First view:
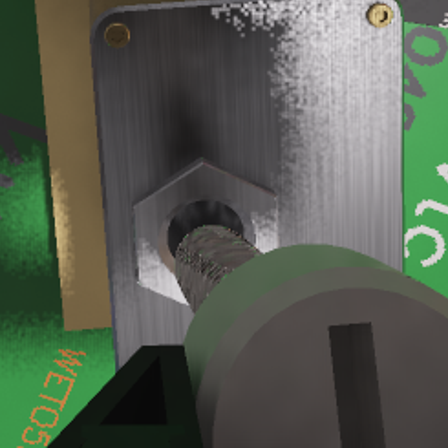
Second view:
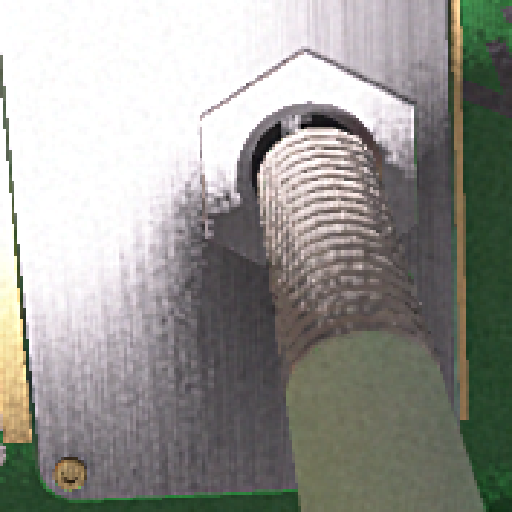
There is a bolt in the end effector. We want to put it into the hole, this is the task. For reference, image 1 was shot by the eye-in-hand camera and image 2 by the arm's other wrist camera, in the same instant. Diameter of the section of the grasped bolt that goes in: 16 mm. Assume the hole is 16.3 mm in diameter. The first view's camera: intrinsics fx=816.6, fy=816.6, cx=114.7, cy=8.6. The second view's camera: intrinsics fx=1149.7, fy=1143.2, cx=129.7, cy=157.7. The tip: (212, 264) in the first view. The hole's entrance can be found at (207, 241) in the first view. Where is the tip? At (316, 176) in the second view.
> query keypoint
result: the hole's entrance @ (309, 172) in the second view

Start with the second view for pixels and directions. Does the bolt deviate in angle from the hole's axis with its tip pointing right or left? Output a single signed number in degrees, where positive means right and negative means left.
0
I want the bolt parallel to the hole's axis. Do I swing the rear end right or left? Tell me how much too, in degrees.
0 degrees
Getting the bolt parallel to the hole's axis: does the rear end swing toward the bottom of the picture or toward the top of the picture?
up
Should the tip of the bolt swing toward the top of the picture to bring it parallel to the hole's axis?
no
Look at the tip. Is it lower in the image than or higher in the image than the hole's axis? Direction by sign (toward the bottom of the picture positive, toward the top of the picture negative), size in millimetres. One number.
-1
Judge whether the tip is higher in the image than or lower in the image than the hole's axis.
higher
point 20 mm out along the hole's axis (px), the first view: (222, 291)
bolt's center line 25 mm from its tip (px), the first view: (235, 291)
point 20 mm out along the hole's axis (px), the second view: (328, 205)
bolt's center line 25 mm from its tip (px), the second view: (340, 285)
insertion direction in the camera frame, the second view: [0.03, -0.19, 0.98]
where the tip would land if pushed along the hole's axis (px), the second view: (309, 165)
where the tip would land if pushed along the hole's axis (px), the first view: (207, 245)
